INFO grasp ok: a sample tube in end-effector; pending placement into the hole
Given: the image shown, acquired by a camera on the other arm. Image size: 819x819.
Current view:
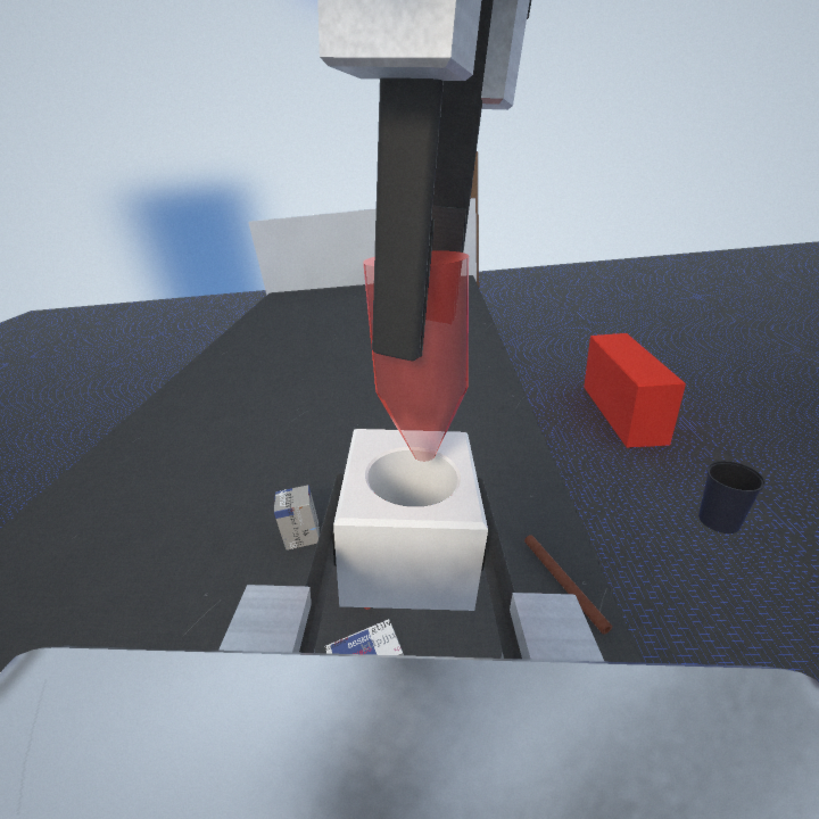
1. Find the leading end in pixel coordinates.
[424, 455]
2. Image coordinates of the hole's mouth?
[412, 473]
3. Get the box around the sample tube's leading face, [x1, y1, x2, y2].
[414, 449, 435, 461]
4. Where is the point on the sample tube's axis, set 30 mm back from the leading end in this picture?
[420, 364]
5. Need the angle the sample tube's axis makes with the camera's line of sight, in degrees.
57°
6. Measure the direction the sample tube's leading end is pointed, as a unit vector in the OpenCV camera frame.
[0.06, 0.89, 0.45]
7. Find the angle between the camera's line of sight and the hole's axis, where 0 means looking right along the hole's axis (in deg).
52°
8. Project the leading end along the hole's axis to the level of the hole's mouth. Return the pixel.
[423, 467]
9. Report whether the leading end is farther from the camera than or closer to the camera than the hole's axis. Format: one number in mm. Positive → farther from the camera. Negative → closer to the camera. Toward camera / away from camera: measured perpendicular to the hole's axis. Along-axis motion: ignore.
3.8
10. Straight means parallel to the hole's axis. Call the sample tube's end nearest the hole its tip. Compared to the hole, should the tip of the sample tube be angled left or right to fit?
Left.
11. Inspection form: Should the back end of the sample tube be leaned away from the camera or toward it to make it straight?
The back end should be leaned 2° toward the camera.
